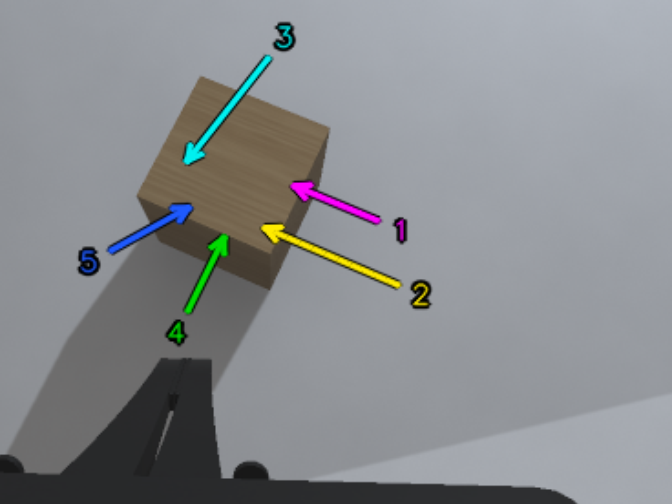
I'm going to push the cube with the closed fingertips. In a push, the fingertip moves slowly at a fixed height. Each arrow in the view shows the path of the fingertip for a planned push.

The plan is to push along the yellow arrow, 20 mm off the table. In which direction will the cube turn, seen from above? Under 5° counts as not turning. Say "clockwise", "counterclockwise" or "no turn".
clockwise
